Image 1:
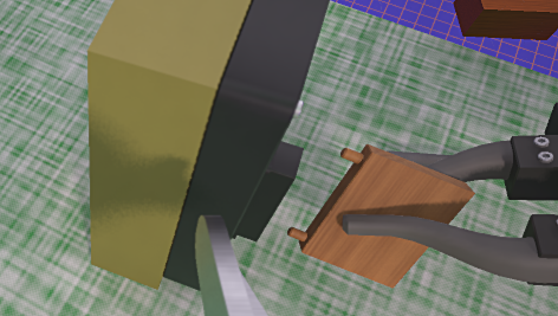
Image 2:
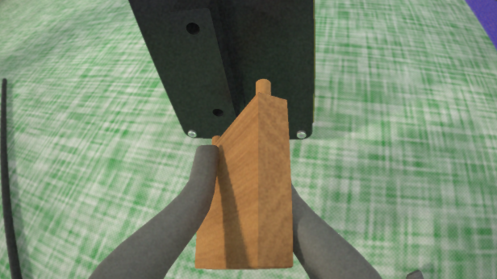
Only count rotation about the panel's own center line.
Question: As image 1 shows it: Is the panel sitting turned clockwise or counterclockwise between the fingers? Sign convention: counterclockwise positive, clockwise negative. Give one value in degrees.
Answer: 22.3
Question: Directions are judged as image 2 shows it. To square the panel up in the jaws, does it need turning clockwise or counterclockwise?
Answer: Counterclockwise
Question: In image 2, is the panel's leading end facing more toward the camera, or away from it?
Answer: Away
